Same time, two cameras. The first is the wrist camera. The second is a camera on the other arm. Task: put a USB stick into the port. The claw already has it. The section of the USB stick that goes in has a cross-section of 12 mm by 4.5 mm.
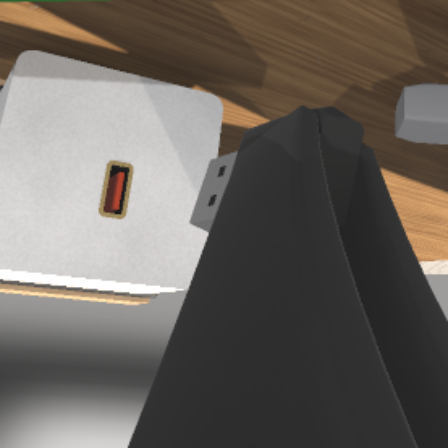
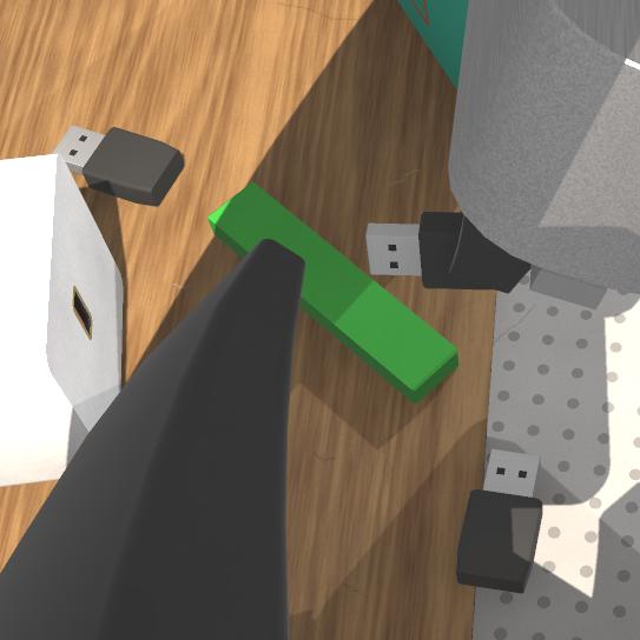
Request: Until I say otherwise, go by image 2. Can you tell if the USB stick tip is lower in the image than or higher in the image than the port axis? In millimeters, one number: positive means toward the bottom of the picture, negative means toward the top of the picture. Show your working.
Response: Leading end at [369, 249], port at [82, 313]
Gap along the axis ≈ 67.2 mm
Pushed straight in, it lands at [66, 284]
Its miss has a component of 30.2 px toward the top of the picture
Scale that way ≈ 4.43 px/mm
Offset = 30.2 / 4.43 = 6.8 mm
Answer: -6.8

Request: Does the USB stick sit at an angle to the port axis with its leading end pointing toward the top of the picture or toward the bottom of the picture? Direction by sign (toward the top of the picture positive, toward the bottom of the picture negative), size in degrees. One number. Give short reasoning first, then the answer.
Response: Leading end at [369, 249]
10 mm back along its center line: [413, 250]
If it were straight, that would be at [413, 243]
The difference has a component of 6.3 px toward the bottom of the picture
At about 4.43 px/mm, that's 6.3 / 4.43 = 1.4 mm
Its tail end leans asin(1.4 / 10) = 8° that way, so its leading end points toward the top of the picture
Answer: 8

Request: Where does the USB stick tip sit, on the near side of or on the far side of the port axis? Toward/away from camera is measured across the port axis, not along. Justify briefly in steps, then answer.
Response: Image 2: leading end at [369, 249], port at [82, 313]
Image 1: leading end at [209, 195], port at [116, 189]
Let g be the gap along the axis, d the offset away from image 2's camera, and s the offset downward in image 2
s ≈ -6.8 mm
In image 2 it looks 62.6 mm out along the axis: 0.97 g + 0.25 d = 62.6
In image 1 it looks 8.9 mm across the axis (down is positive): -1.0 d + 0.07 s = 8.9
Solving: g = 67.0 mm, d = -9.4 mm
Answer: near side

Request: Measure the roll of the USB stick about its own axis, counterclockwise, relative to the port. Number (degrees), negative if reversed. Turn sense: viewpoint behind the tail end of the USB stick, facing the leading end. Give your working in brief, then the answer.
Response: Across its leading end, its midline runs from [366, 229] to [371, 268]
Matched to the port, that would run from [366, 233] to [371, 263]
So it's rolled about 13° clockwise
Answer: -13

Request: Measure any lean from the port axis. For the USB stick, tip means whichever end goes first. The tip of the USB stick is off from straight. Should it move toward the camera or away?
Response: toward
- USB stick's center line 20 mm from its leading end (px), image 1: [279, 178]
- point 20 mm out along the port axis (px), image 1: [139, 176]
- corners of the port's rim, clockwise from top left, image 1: [111, 164], [129, 167], [121, 214], [102, 212]
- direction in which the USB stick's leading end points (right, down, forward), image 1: [-0.64, 0.27, 0.72]
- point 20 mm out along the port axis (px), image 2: [170, 302]
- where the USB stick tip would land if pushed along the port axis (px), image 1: [107, 234]
